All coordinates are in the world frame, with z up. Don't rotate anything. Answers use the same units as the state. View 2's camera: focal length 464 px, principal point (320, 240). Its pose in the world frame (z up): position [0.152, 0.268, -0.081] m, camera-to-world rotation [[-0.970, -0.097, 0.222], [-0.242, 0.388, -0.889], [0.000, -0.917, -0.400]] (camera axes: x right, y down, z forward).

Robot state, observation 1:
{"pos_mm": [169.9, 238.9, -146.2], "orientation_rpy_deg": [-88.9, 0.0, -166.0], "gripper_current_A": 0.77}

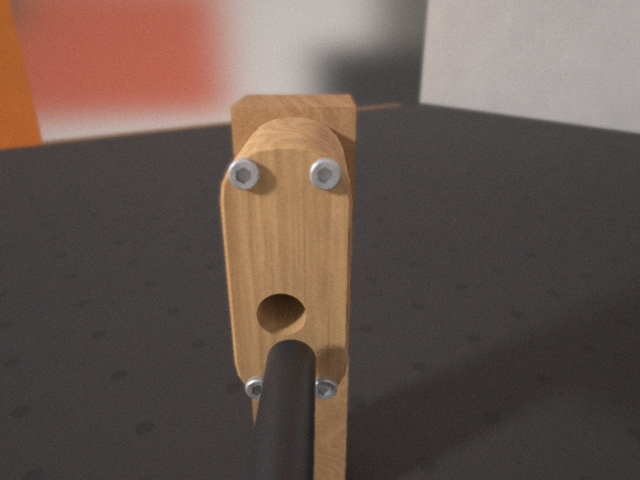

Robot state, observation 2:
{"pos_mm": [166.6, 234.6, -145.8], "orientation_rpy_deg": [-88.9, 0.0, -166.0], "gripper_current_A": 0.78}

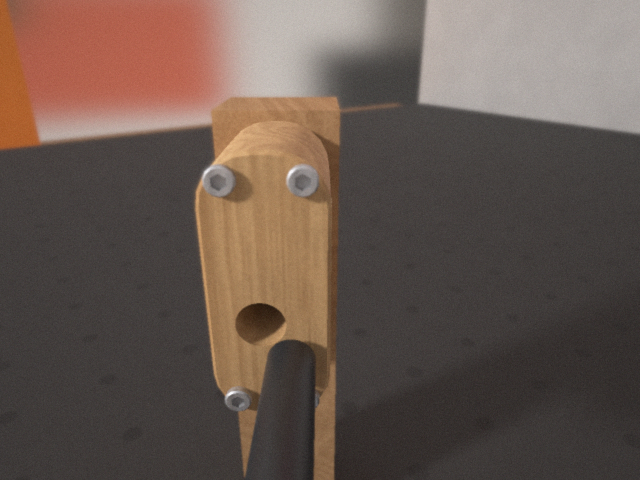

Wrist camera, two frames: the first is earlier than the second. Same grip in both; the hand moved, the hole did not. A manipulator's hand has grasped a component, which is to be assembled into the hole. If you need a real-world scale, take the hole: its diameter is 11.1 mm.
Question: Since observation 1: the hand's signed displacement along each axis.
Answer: [-3.3, -4.3, 0.4]
